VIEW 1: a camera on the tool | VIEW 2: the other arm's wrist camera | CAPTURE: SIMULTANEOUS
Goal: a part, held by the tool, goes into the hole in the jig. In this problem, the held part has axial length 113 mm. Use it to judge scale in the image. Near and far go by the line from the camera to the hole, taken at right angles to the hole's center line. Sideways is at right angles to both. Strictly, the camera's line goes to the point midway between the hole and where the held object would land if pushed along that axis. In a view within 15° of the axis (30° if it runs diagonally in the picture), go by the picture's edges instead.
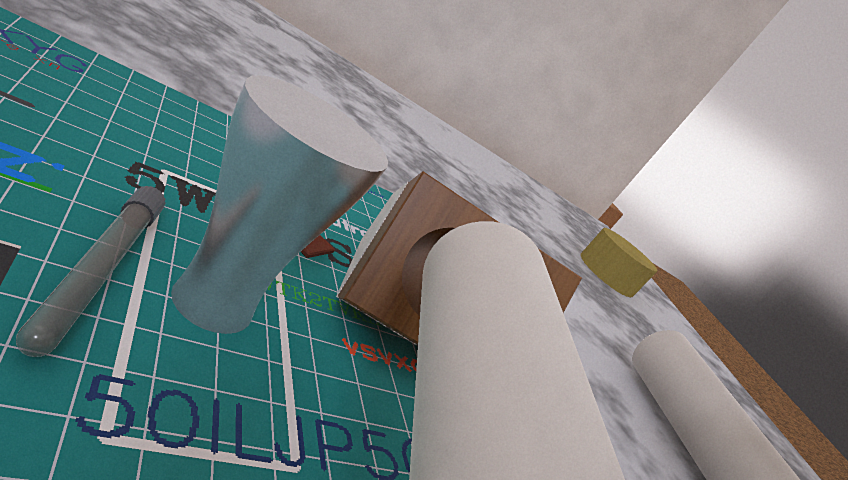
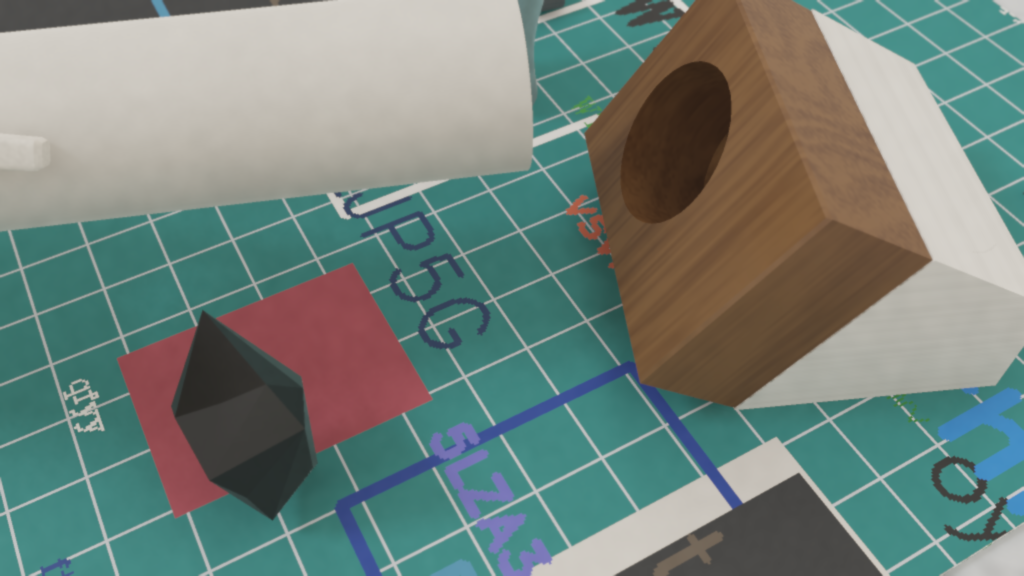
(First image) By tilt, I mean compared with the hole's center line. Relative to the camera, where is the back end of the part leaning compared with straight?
Toward the camera

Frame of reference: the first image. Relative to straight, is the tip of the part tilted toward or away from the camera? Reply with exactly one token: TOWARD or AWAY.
AWAY

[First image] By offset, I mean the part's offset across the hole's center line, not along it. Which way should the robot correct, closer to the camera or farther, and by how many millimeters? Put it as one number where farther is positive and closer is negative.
+1.1 mm

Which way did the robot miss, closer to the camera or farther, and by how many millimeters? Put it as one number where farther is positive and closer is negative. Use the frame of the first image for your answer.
-1.1 mm

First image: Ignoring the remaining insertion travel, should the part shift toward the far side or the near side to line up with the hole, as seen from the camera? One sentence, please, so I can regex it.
It should shift toward the far side.

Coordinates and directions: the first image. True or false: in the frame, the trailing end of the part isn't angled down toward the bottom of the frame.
False
